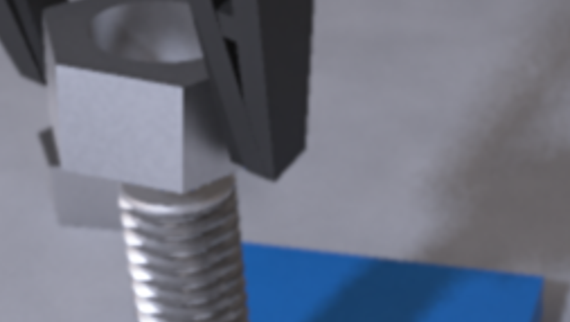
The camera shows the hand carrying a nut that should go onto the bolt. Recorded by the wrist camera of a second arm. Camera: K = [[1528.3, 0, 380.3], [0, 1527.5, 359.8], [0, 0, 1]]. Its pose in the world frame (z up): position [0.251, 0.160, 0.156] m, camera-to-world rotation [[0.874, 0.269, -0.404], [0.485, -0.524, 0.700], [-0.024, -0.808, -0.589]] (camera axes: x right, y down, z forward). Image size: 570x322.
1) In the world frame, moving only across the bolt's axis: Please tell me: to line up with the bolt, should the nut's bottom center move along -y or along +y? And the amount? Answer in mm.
8.1 mm +y

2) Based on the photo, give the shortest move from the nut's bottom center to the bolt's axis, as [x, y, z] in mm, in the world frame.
[-5.0, 8.1, 0.0]

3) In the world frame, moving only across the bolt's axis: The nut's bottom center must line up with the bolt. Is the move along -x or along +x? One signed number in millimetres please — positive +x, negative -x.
-5.0

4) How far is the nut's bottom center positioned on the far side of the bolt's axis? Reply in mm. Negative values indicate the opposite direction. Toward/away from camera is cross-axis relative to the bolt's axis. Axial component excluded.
-9.5

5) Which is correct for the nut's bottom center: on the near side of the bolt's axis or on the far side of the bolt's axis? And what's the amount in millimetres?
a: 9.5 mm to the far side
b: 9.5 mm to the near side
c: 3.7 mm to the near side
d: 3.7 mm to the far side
b

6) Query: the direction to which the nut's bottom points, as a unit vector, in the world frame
[-0.09, -0.04, -1.00]

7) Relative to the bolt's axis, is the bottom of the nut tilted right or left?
Left

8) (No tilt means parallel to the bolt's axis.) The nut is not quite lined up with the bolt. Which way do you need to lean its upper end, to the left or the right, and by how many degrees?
To the left, 5°

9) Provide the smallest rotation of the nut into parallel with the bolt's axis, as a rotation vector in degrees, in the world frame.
[2, -5, 0]

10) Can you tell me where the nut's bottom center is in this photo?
(162, 134)

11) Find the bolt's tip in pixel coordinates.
(176, 178)

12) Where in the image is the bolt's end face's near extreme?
(180, 206)

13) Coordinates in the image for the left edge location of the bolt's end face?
(121, 184)

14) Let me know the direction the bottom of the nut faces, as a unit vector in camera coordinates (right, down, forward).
[-0.07, 0.80, 0.59]

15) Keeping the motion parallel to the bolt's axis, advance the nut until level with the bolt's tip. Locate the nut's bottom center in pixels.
(171, 215)
